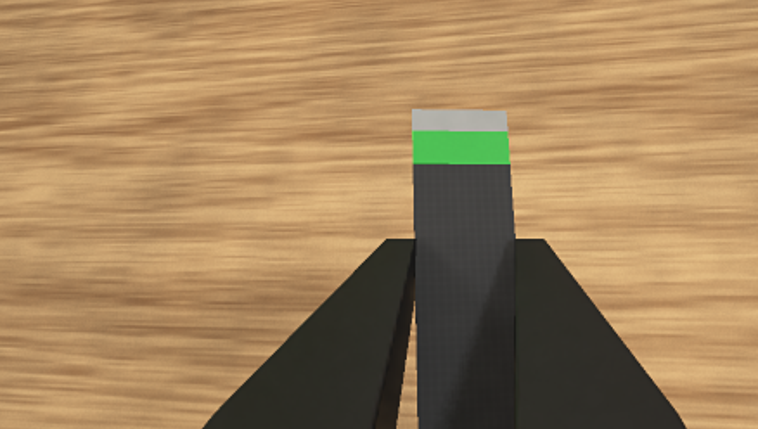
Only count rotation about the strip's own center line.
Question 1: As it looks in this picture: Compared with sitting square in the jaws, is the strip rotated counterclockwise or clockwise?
Clockwise

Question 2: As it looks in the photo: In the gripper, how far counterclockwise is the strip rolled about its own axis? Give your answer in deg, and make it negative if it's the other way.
-9.9

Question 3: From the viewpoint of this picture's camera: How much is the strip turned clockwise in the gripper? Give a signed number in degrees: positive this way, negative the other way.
9.9
